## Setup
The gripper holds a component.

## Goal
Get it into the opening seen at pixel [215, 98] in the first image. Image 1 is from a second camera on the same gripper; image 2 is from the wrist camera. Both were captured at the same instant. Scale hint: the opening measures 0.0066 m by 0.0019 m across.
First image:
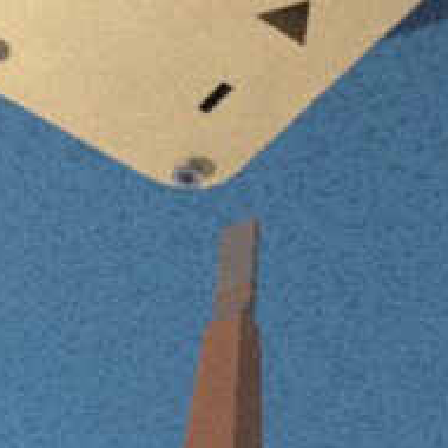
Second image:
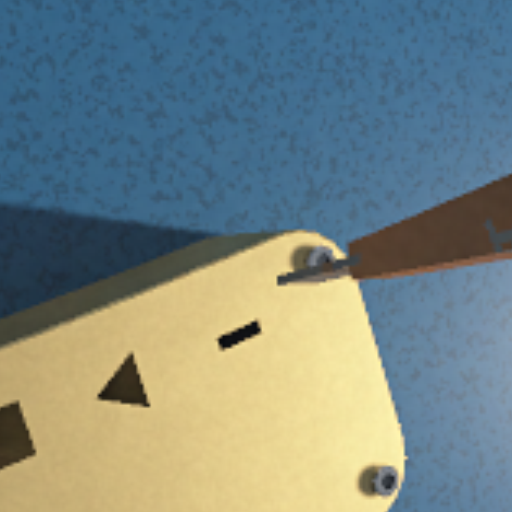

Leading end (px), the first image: [240, 225]
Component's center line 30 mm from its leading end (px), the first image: [224, 437]
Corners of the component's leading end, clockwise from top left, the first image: [220, 230], [256, 215], [261, 219], [225, 234]
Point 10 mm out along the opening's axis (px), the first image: [200, 154]
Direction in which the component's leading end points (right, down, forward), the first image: [0.07, -0.89, 0.45]
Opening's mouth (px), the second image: [239, 335]
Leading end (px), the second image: [297, 279]
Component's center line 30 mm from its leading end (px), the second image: [458, 236]
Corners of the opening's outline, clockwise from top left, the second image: [216, 338], [258, 319], [262, 332], [220, 351]
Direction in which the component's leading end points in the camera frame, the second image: [-0.39, 0.31, 0.87]
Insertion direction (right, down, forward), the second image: [-0.43, 0.18, 0.88]
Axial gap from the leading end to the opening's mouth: 17 mm
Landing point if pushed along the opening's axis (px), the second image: [220, 280]
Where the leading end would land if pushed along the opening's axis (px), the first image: [263, 125]
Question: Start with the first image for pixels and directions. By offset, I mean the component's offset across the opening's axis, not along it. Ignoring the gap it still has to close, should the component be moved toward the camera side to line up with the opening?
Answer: Yes
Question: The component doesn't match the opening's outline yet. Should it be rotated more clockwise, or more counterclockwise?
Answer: It should be rotated more counterclockwise.
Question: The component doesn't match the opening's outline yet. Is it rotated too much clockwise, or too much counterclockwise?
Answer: It's rotated too much clockwise.
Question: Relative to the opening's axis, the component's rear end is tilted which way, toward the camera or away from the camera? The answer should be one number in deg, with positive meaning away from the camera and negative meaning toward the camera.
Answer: 3
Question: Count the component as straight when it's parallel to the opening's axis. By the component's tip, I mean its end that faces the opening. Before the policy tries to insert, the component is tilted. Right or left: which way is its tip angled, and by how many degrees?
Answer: Left, 7 degrees
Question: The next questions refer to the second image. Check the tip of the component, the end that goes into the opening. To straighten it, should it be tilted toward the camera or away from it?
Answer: Toward the camera
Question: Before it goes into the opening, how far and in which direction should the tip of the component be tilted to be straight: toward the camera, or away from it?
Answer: 3° toward the camera
